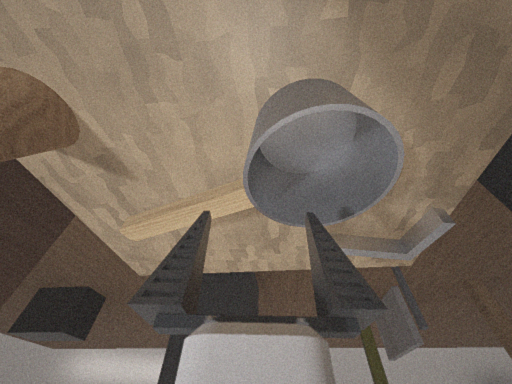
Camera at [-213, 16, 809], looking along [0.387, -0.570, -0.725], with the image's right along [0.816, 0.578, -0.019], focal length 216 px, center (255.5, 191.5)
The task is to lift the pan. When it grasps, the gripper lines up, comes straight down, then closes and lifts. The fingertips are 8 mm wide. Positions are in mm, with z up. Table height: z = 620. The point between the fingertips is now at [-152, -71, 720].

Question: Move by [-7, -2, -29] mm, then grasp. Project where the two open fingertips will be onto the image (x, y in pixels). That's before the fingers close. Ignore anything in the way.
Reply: [207, 182] and [290, 183]

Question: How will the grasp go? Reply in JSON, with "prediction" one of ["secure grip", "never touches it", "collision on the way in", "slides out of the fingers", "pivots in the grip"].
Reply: {"prediction": "never touches it"}

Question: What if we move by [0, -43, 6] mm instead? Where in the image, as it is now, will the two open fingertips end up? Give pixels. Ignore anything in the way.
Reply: [182, 251] and [265, 252]

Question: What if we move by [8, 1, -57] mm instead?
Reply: [231, 166] and [303, 167]
